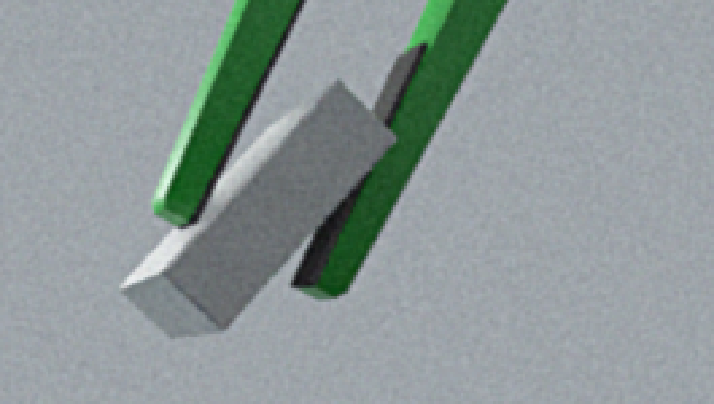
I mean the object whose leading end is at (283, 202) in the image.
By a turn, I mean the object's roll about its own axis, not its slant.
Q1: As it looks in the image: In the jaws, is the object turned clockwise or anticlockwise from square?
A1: Clockwise

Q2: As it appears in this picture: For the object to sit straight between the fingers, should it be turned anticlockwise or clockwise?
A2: Anticlockwise

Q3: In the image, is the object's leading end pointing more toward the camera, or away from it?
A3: Toward

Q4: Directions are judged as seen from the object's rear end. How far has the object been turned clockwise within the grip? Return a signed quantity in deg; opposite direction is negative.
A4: -17
